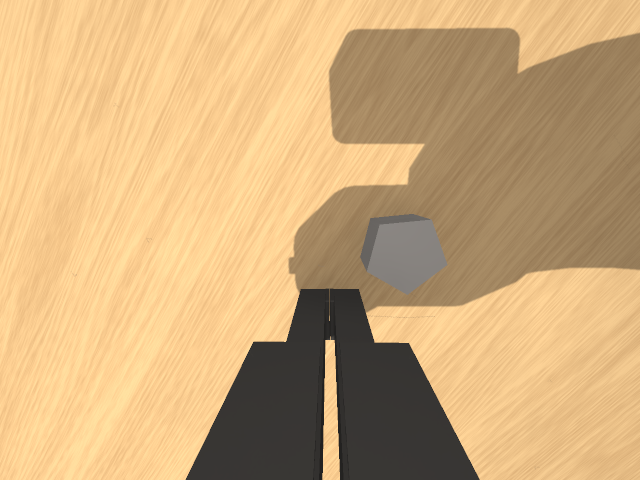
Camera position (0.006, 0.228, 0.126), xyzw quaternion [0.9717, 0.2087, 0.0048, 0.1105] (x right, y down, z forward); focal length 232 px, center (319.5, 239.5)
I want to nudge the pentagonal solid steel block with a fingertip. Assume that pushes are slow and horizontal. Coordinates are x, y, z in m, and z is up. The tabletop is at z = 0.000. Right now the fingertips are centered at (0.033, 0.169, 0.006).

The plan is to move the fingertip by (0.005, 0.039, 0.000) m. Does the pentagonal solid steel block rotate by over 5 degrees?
Yes

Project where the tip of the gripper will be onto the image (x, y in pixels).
(369, 250)

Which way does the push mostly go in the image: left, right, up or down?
up

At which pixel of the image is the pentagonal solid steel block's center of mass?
(398, 249)

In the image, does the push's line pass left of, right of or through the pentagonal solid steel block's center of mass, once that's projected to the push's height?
Left of it

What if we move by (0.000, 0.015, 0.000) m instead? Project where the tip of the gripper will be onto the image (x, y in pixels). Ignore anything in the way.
(340, 284)

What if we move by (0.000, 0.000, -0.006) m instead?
(329, 301)
